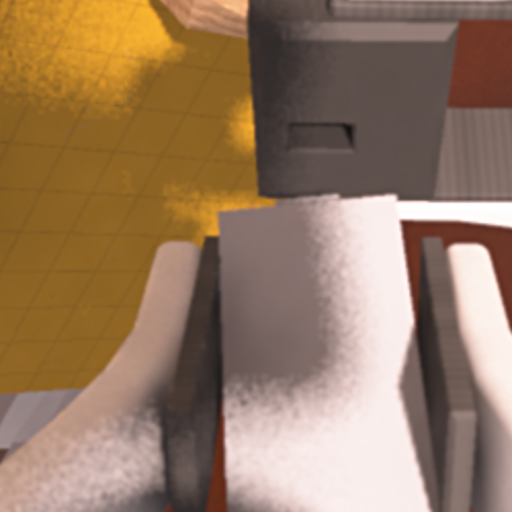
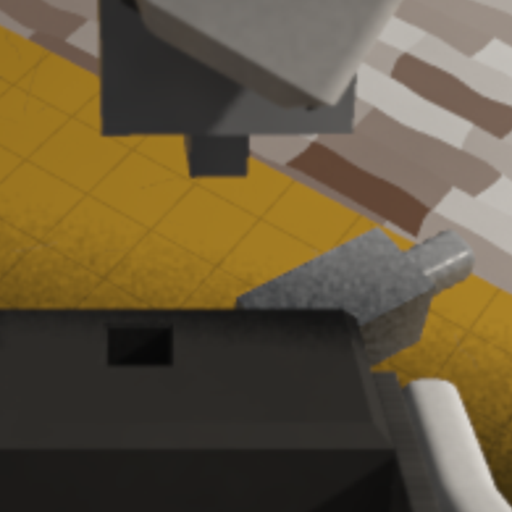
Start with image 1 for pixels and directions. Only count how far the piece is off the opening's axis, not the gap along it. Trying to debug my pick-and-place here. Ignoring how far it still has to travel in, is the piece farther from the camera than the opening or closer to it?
Closer
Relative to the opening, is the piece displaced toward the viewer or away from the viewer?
Toward the viewer
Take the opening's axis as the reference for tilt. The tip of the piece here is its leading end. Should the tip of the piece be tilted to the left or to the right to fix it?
The tip should be tilted to the right.
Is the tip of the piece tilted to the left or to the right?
The tip is tilted to the left.
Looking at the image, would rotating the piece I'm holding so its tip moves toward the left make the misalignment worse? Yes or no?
Yes
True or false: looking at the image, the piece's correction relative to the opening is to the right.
True
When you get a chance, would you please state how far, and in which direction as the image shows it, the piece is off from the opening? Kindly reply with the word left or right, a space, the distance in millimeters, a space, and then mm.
left 2 mm
